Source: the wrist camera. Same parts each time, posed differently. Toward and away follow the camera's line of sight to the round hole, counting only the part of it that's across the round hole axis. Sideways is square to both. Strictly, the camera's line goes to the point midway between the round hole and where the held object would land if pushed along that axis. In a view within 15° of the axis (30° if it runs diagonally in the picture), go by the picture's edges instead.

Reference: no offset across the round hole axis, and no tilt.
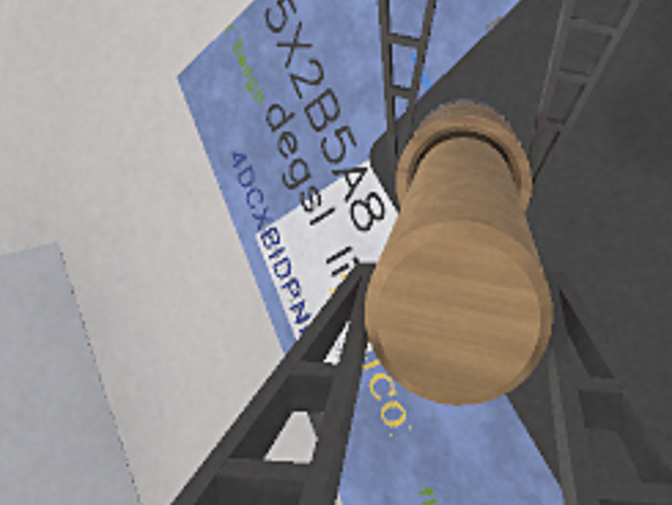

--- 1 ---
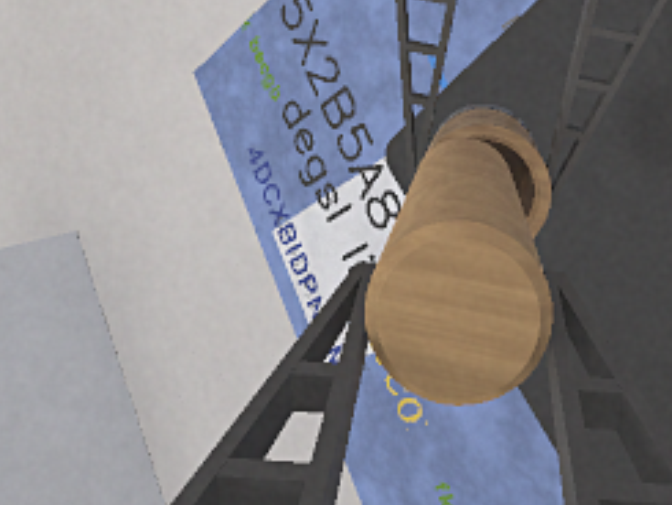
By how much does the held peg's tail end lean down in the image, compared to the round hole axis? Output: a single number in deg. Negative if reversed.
-0.9
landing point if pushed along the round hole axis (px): [463, 182]

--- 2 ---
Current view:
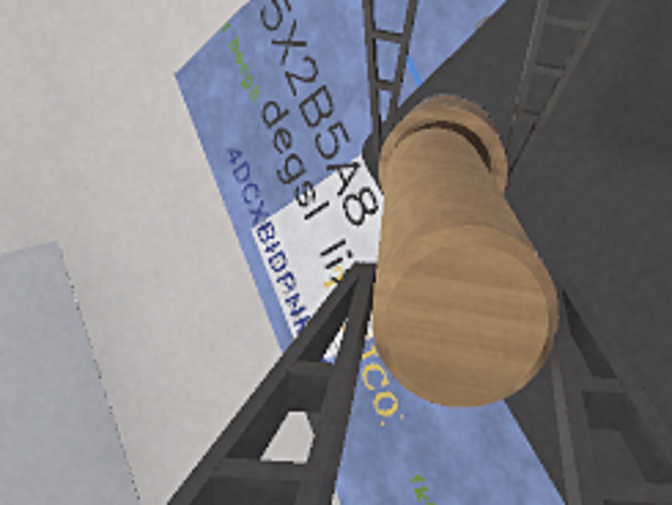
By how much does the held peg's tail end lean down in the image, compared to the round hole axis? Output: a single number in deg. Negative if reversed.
2.1
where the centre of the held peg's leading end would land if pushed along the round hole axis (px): [437, 166]

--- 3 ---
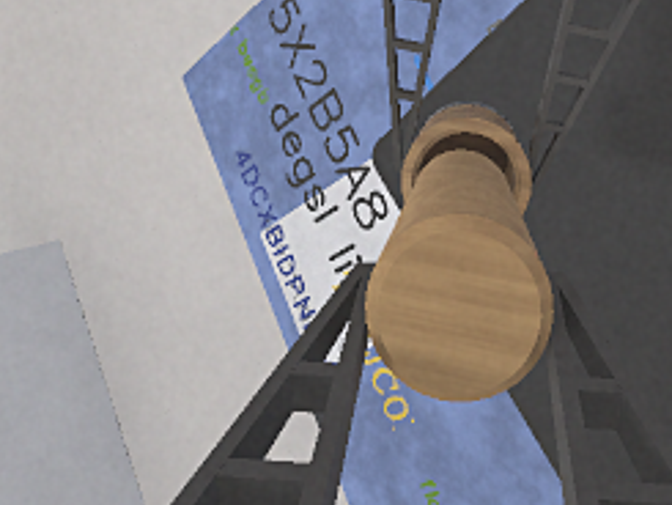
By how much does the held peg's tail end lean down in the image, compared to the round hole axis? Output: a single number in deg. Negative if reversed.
-2.8
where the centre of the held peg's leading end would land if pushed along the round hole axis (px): [461, 188]

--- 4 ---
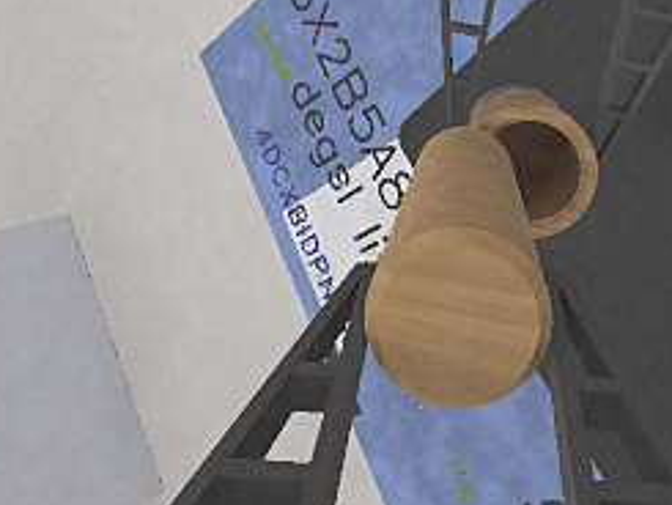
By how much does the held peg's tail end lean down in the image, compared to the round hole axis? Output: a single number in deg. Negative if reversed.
0.0
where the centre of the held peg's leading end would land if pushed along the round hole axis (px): [464, 170]

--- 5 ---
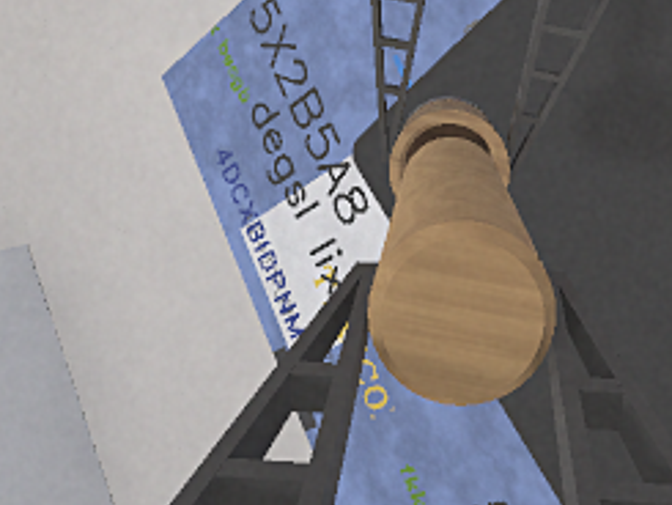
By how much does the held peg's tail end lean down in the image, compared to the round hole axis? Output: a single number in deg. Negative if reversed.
0.1
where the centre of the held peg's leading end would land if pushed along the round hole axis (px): [449, 167]

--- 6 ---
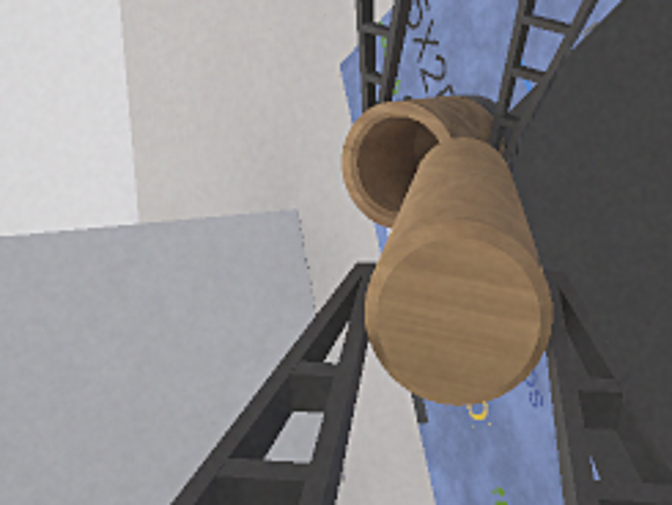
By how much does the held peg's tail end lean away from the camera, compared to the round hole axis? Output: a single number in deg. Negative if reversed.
-18.1
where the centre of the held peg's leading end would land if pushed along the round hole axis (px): [470, 181]

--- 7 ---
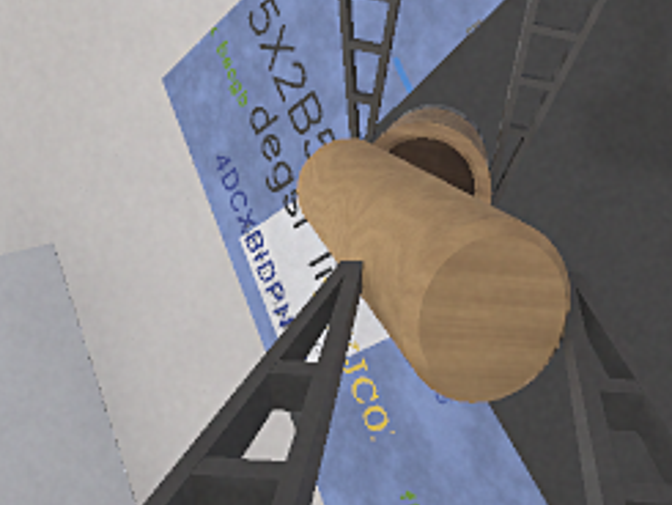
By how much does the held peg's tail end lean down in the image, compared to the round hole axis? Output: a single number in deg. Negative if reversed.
0.3
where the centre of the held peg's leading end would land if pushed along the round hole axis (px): [350, 181]
